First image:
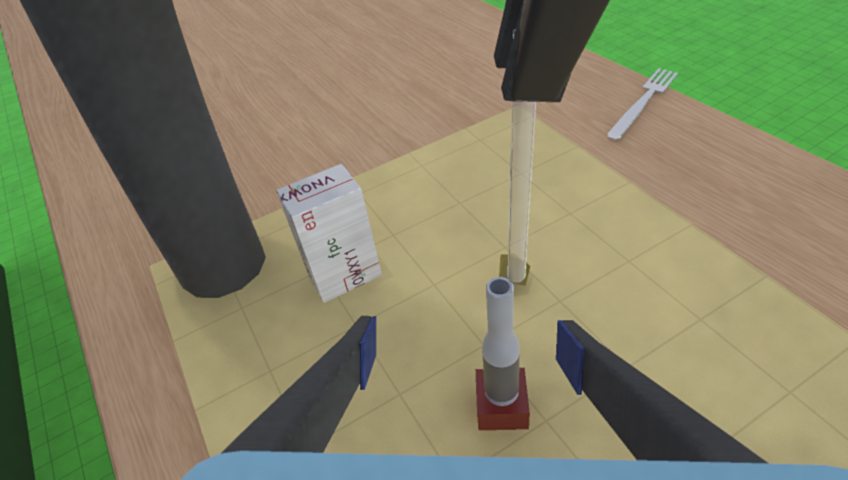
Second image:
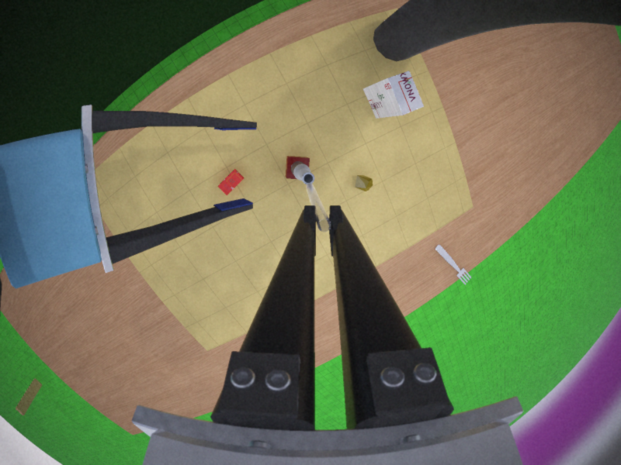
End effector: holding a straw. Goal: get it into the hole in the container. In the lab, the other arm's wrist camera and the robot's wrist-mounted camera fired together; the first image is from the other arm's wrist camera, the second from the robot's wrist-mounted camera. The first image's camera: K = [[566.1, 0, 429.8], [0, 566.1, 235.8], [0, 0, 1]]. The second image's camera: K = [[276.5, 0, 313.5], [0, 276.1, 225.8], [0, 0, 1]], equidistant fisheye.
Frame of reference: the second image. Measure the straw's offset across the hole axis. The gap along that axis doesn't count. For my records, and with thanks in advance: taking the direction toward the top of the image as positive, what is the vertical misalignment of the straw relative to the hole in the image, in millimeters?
-7.2 mm
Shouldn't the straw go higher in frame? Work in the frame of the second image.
Yes
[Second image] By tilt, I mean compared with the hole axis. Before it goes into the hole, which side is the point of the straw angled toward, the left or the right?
It's angled toward the right.
